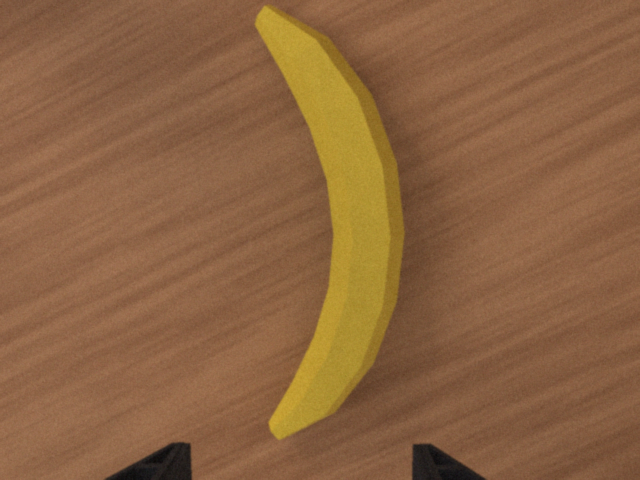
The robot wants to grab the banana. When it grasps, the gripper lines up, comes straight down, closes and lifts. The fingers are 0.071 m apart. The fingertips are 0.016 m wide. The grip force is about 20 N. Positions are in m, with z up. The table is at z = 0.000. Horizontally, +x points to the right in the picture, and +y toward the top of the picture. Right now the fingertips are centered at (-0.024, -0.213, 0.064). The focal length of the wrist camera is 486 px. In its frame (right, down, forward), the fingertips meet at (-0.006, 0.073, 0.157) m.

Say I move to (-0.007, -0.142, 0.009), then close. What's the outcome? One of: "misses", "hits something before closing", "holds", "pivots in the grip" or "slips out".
holds
